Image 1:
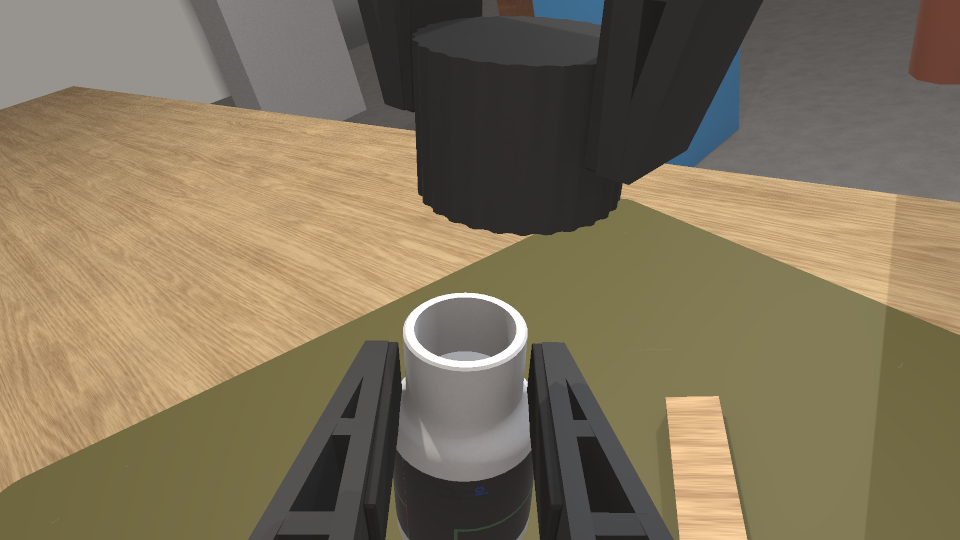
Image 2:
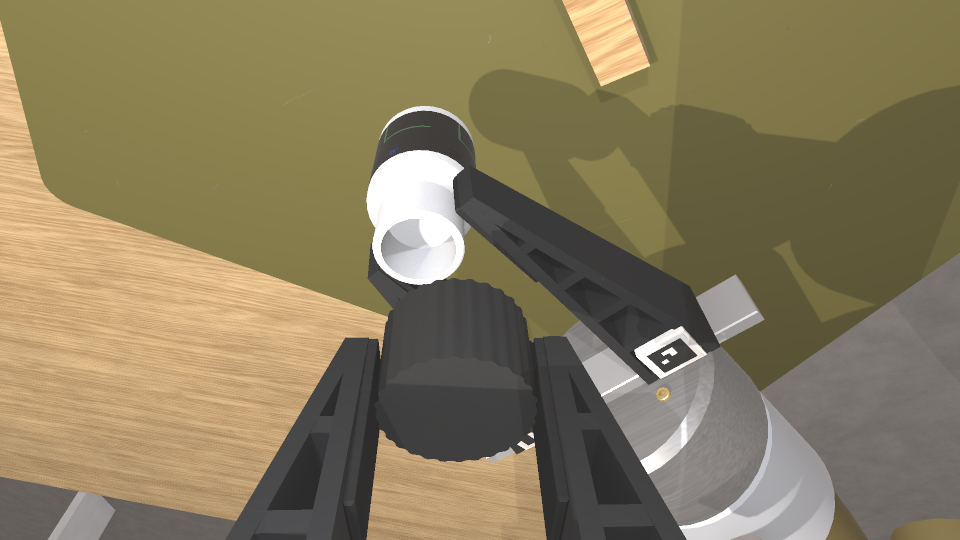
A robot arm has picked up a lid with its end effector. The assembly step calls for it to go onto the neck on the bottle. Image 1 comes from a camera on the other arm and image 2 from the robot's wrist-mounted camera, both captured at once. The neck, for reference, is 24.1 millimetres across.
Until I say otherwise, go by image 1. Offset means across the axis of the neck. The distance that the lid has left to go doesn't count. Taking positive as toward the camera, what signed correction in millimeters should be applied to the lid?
-5.6 mm

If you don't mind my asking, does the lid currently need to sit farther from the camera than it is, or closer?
farther

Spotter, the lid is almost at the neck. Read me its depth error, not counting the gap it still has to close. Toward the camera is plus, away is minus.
+5.6 mm

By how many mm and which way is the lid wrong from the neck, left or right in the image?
8.2 mm right
